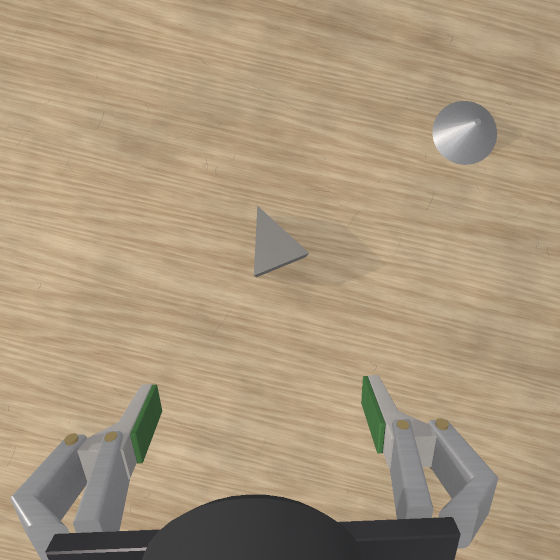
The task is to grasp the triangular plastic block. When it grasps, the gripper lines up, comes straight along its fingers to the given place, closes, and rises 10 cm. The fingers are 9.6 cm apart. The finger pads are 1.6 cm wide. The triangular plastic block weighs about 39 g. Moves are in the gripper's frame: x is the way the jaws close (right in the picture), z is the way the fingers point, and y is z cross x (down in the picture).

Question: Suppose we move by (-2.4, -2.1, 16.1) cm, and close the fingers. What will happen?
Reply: A finger hits the triangular plastic block on the way in.

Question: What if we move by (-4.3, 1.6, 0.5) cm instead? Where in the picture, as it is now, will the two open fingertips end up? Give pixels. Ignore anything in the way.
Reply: (82, 420) and (273, 412)

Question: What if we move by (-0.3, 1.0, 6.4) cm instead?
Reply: (184, 342) and (333, 336)
